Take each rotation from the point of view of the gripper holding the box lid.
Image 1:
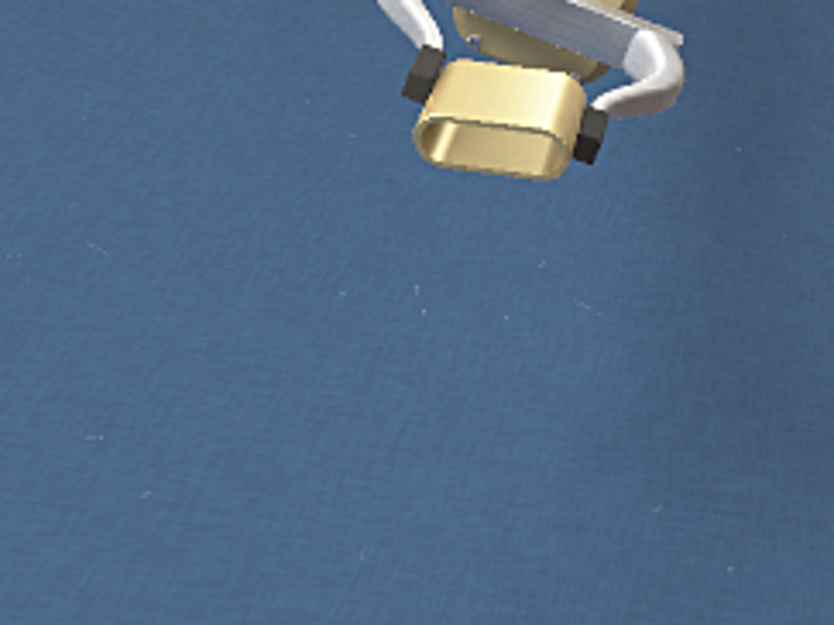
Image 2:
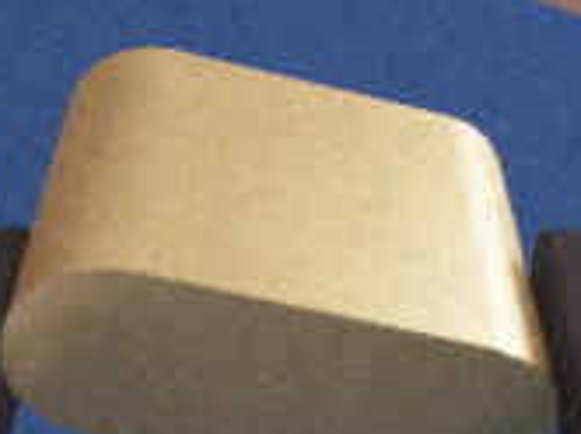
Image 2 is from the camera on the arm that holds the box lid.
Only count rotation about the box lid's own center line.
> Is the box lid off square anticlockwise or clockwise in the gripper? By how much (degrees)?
Clockwise, 16°

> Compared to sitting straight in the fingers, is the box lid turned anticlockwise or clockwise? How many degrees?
Clockwise, 16°
